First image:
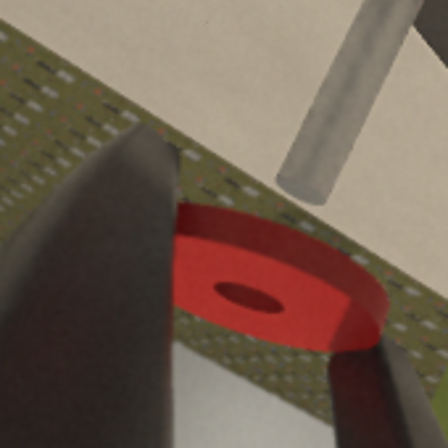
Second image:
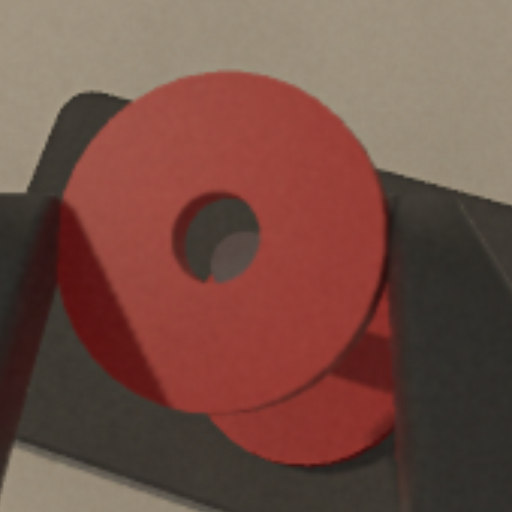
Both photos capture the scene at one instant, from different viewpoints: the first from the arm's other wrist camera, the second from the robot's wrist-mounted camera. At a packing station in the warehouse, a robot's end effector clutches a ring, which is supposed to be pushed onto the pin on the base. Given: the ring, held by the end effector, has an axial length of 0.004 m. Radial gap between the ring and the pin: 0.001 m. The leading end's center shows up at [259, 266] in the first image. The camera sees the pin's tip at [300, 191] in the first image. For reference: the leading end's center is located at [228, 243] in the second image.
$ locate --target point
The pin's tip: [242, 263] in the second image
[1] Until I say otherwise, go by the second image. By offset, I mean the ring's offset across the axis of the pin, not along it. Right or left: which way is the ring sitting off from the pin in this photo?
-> right
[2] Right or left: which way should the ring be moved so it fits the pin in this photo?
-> left
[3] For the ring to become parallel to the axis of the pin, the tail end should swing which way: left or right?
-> Right
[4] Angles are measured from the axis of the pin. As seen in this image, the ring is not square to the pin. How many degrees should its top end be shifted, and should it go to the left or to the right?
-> 5 degrees, to the right
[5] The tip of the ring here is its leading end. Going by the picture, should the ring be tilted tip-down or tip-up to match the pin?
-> tip-down
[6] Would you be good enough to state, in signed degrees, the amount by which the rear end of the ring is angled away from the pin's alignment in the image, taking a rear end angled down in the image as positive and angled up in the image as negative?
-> +6°
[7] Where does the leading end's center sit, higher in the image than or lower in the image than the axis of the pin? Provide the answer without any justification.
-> Lower
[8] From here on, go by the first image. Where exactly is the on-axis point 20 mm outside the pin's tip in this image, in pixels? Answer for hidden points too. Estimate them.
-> [234, 325]
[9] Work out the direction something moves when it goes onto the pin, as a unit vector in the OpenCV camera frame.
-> [0.41, -0.89, 0.23]
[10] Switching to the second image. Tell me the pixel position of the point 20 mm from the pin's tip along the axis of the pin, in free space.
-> [203, 215]
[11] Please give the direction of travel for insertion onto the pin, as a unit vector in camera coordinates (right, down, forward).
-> [0.14, 0.35, 0.93]
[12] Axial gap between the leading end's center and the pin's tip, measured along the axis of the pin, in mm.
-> 11.9 mm
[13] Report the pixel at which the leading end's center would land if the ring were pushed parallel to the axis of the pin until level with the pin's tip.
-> [249, 269]
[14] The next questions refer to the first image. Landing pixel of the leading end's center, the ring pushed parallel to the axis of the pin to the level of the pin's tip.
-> [298, 187]
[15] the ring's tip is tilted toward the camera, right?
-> no
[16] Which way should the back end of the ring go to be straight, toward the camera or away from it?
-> Away from the camera, by 4°.
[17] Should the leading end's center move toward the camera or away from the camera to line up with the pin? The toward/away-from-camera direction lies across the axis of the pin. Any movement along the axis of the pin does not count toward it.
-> Away
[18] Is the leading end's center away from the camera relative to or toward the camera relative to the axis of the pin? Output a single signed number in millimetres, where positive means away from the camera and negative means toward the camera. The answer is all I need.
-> -1.0
